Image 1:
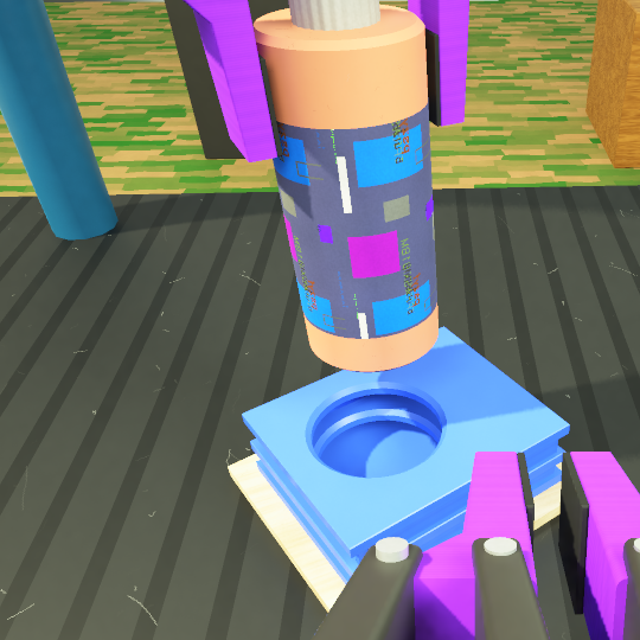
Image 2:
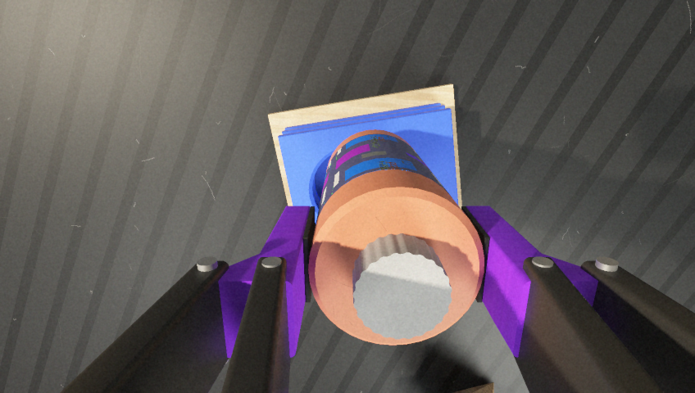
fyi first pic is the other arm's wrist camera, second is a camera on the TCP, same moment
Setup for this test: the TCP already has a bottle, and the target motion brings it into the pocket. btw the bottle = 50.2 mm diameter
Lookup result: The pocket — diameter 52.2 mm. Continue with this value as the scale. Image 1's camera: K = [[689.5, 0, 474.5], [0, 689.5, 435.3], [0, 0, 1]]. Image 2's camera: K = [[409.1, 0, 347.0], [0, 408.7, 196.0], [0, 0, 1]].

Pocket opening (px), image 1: (376, 426)
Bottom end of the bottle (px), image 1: (374, 336)
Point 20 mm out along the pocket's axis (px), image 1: (371, 387)
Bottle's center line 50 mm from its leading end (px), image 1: (360, 214)
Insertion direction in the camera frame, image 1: [-0.01, 0.72, 0.69]
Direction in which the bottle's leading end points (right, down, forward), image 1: [0.00, 0.74, 0.68]
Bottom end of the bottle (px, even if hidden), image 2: (373, 176)
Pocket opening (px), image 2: (354, 190)
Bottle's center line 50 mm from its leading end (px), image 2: (380, 206)
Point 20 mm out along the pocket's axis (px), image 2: (355, 201)
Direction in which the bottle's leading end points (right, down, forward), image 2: [0.00, -0.30, 0.95]
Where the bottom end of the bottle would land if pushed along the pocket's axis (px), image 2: (370, 162)
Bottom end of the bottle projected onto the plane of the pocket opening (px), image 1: (381, 393)

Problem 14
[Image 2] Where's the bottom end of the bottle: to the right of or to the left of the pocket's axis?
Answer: Right

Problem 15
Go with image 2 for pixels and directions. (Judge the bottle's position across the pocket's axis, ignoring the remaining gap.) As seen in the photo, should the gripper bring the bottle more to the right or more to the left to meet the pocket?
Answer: It should bring it more to the left.

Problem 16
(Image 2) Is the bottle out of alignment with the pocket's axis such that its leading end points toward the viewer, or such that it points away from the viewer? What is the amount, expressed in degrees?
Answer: Away, 1.4°

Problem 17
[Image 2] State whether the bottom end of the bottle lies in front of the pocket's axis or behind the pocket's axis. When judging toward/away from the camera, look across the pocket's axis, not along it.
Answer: In front

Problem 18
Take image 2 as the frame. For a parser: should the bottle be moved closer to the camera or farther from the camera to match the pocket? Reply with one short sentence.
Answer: It should be moved farther from the camera.
